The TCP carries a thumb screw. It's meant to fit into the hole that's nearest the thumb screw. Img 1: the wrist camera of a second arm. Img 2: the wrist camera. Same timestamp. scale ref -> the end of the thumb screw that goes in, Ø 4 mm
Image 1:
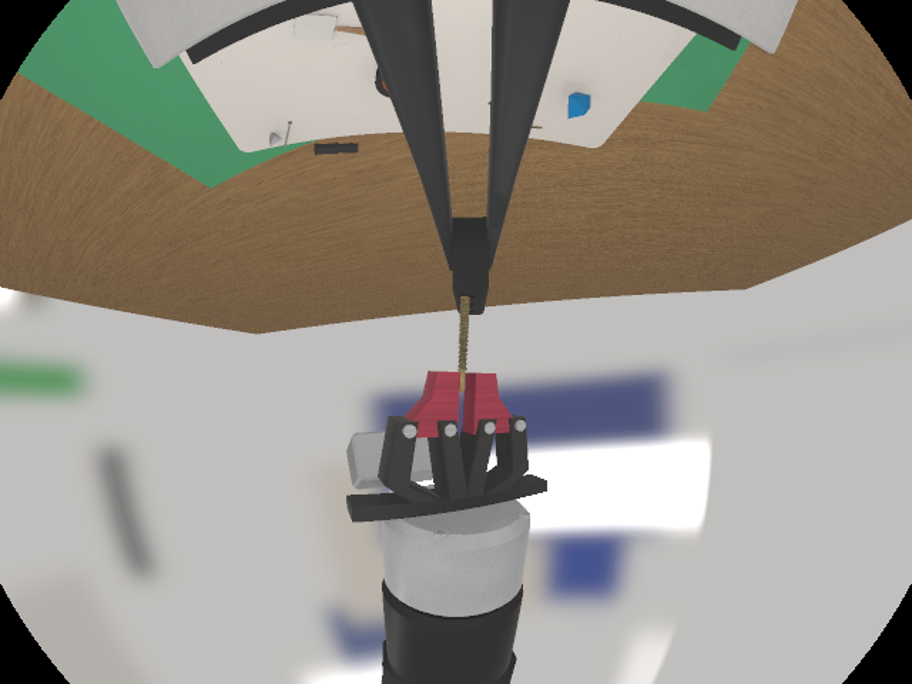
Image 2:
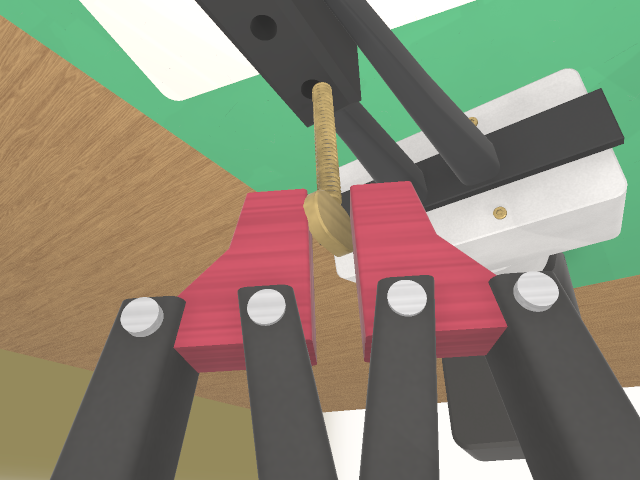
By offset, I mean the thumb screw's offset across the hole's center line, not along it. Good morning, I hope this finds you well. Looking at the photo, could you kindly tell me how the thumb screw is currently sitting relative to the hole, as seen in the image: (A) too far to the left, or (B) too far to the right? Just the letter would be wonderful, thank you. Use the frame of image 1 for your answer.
A
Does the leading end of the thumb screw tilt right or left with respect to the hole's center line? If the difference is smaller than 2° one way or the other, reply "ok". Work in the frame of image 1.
right
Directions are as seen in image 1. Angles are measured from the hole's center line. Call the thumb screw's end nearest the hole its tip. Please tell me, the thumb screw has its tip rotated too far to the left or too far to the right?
Too far to the right.
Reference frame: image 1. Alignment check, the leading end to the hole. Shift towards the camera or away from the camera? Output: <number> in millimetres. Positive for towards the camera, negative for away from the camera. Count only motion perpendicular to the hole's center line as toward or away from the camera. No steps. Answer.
-1
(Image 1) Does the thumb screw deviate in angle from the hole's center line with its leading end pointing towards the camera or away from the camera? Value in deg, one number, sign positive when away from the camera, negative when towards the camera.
0
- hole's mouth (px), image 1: (469, 297)
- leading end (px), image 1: (465, 297)
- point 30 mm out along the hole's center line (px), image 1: (469, 373)
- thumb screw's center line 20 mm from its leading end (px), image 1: (463, 347)
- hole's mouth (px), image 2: (312, 89)
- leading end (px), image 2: (321, 90)
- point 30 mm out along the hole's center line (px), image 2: (310, 210)
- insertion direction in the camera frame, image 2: [0.00, -0.84, 0.55]
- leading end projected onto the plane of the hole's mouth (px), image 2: (321, 89)
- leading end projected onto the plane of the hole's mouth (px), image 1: (465, 296)
